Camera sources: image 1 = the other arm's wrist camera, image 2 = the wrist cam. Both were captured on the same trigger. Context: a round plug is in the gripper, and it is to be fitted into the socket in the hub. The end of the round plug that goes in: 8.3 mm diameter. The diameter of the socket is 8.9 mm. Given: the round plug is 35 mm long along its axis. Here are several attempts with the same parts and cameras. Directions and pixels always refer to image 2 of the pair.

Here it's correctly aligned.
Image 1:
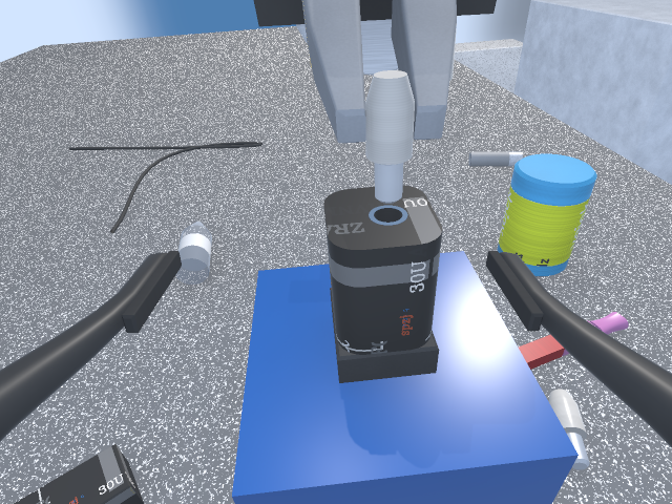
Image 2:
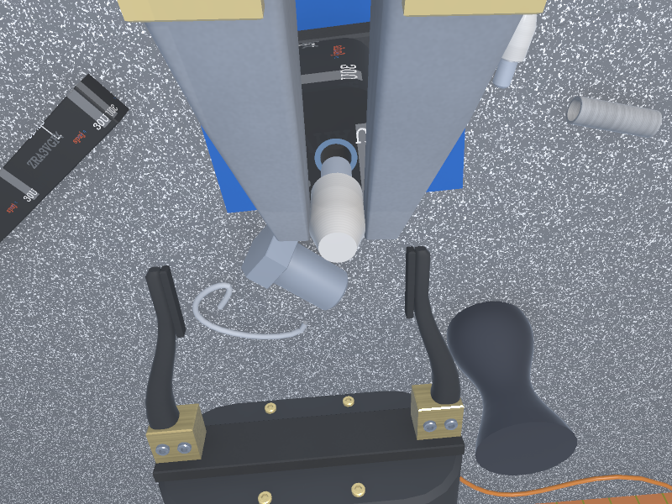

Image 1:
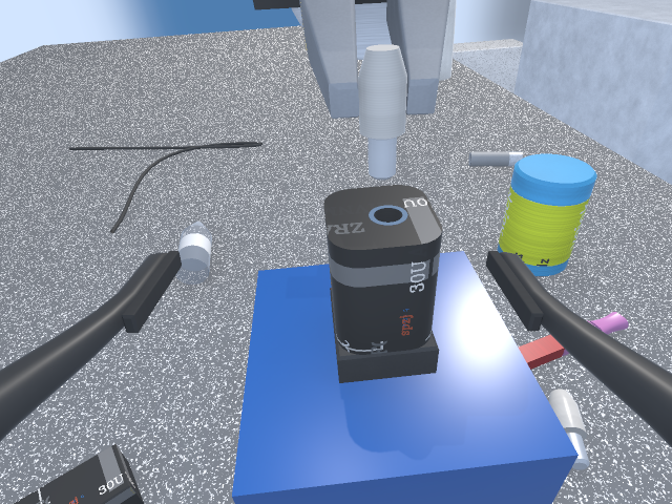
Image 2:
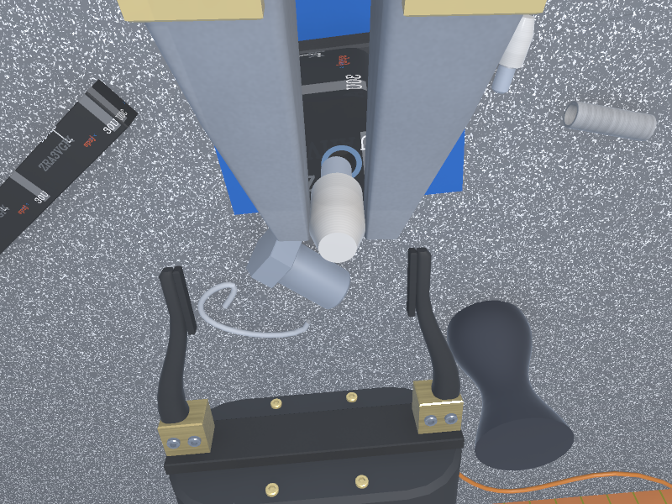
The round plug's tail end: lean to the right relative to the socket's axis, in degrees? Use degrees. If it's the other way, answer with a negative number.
0

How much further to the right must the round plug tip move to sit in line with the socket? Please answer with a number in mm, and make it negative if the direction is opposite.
1.6

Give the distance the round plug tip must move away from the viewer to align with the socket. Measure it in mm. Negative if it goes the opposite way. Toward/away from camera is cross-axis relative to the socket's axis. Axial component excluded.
4.9

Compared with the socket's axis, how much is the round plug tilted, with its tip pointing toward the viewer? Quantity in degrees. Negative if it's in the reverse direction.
0

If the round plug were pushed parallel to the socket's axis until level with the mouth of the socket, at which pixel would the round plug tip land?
(335, 149)

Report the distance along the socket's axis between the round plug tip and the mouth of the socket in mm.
11.0 mm

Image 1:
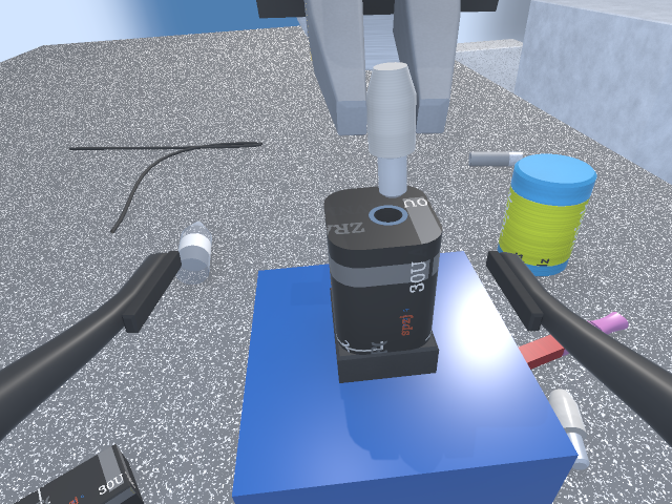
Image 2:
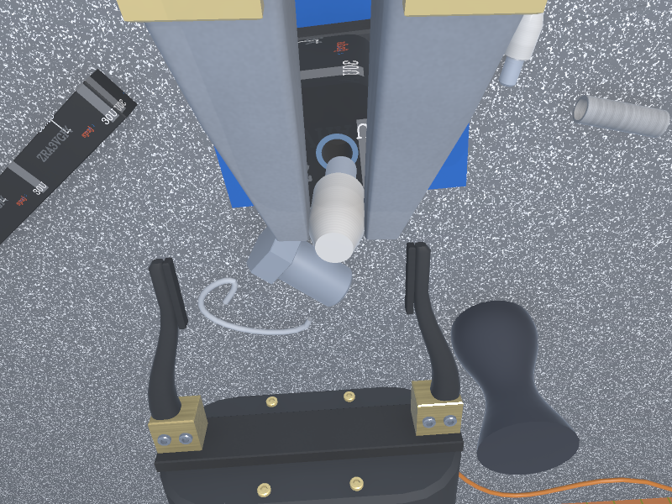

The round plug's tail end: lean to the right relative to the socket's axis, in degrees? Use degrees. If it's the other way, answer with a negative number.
-2

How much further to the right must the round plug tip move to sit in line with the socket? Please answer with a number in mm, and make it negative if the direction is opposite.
-1.3

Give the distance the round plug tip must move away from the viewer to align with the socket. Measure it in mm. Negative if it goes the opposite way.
-0.3

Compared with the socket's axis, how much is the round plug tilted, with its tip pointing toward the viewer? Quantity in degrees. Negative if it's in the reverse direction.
0

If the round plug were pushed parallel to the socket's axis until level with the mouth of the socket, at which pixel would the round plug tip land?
(341, 154)

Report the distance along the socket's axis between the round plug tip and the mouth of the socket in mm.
7.6 mm

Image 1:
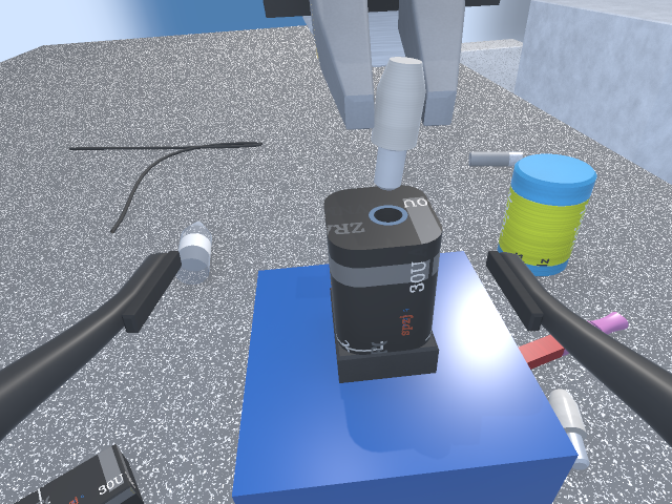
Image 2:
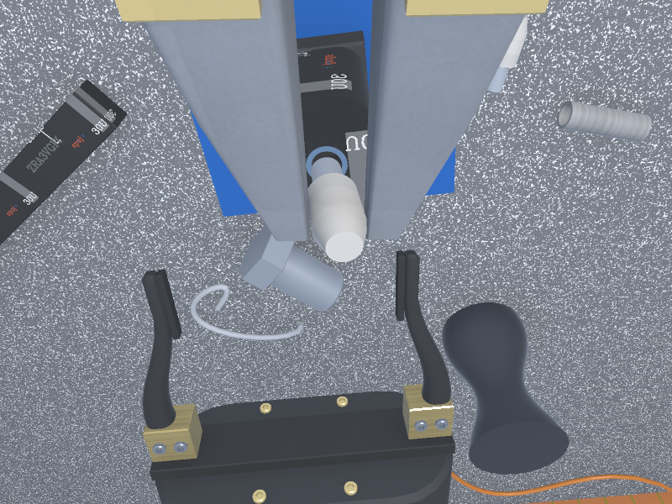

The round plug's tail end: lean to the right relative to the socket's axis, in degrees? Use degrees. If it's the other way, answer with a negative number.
7

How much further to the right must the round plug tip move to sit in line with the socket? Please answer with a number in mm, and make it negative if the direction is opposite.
0.4

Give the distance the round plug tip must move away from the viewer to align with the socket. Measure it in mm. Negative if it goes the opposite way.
3.4

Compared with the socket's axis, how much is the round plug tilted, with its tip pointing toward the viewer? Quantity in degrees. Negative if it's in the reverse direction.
-1

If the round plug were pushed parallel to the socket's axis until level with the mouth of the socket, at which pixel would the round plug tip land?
(325, 154)

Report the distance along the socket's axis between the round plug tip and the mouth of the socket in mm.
8.2 mm

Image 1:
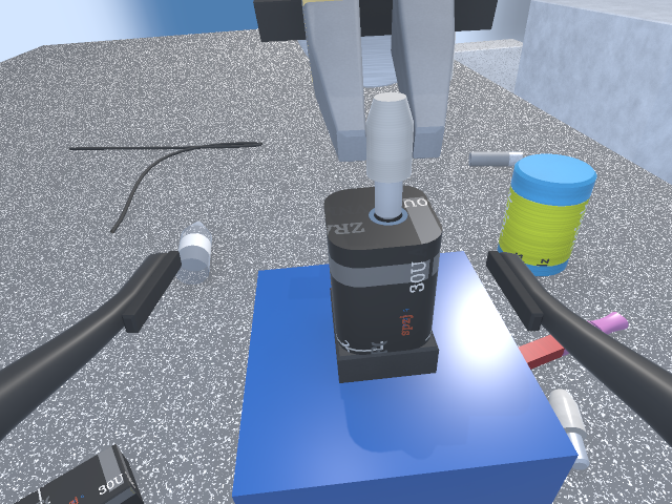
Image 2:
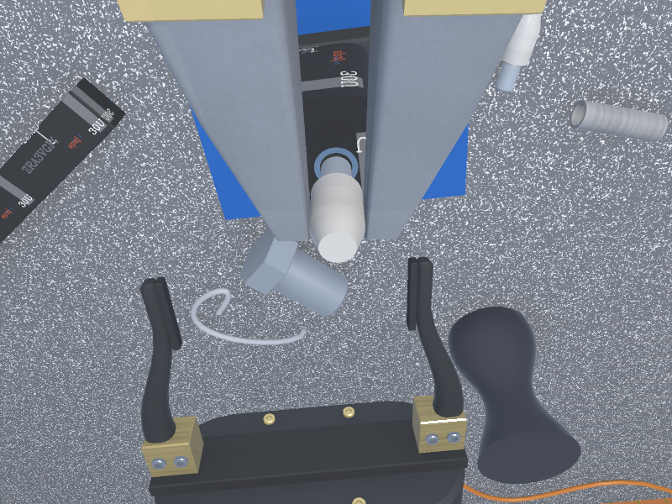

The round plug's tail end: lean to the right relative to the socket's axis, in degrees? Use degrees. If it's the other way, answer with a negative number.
0

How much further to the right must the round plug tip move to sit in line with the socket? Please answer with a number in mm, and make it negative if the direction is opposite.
0.0

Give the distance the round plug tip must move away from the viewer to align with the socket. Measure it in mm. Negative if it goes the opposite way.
0.0

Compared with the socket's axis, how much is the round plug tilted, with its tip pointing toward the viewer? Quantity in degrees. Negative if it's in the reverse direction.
0

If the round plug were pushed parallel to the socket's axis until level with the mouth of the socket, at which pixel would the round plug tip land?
(336, 167)

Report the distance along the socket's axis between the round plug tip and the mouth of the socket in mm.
0.2 mm
